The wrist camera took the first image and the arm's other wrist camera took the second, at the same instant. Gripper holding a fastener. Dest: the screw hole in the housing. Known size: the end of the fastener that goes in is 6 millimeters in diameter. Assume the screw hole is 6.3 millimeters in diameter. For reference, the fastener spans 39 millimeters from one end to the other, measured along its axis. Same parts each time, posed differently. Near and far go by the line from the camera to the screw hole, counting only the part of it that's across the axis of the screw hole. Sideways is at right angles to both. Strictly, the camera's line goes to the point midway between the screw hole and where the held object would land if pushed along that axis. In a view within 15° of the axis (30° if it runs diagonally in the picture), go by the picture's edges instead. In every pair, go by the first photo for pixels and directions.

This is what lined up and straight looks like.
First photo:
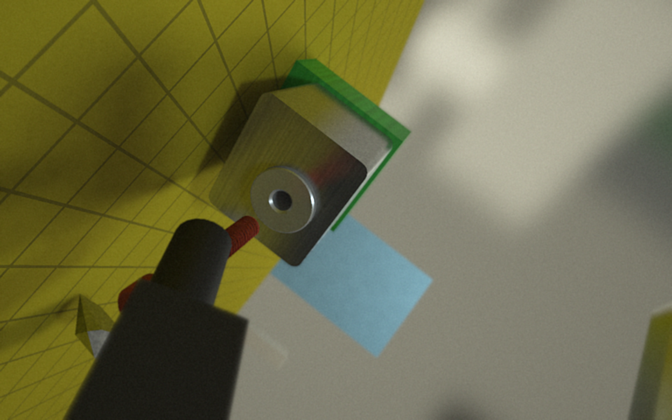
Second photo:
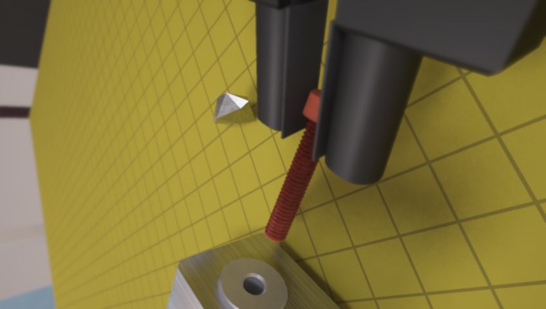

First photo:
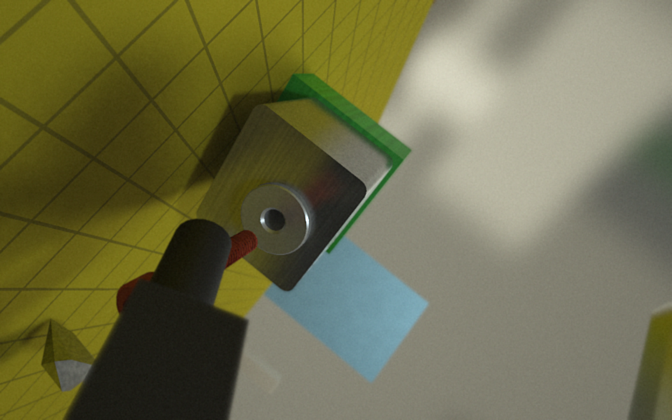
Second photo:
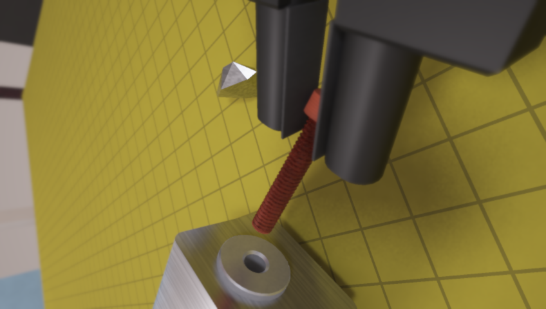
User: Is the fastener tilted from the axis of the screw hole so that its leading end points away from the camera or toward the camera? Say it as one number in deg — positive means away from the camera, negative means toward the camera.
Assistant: +3
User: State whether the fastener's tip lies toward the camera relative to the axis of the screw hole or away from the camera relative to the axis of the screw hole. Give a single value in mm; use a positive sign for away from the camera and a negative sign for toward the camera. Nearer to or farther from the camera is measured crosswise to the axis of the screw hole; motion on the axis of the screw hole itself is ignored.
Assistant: +3.9
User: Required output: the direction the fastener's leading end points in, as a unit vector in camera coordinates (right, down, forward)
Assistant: [0.30, -0.23, 0.92]

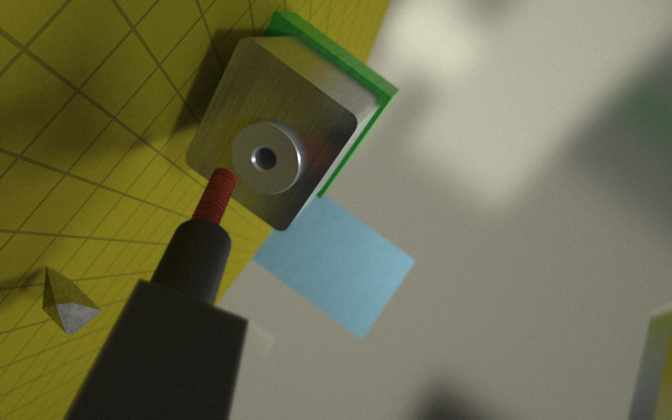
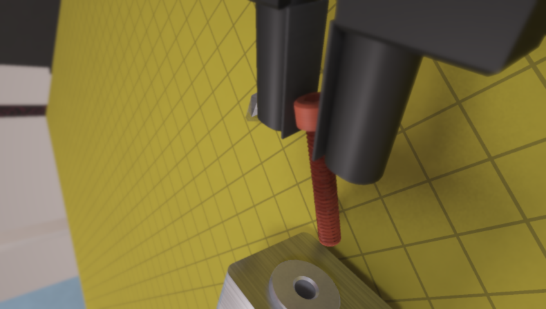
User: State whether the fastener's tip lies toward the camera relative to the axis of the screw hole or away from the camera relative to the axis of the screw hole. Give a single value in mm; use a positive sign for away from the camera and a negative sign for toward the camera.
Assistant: +1.7
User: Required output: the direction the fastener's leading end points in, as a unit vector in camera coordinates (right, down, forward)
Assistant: [0.12, -0.73, 0.67]

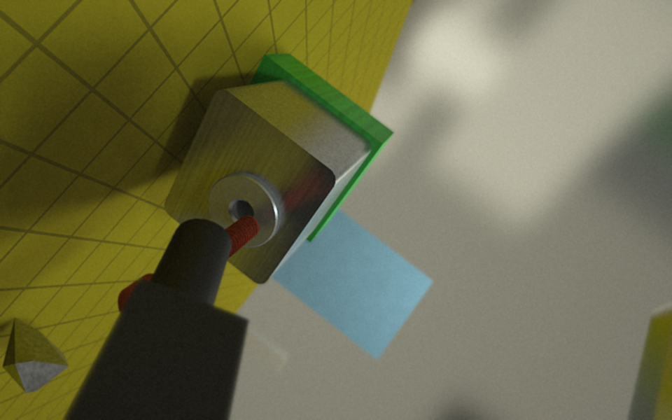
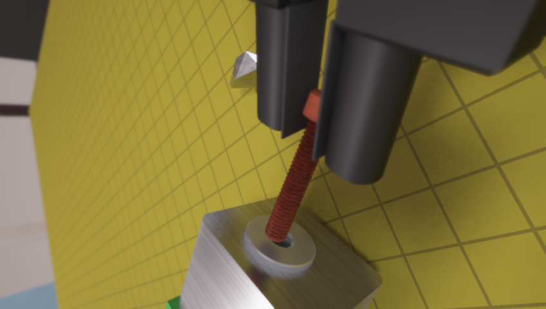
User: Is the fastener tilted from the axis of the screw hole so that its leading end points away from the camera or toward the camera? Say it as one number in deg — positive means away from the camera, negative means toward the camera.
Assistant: 0
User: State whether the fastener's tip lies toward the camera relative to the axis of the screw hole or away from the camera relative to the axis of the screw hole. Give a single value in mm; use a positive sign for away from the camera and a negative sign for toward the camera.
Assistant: -1.7
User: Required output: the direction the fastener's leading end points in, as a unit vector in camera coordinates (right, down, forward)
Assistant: [0.31, -0.35, 0.88]
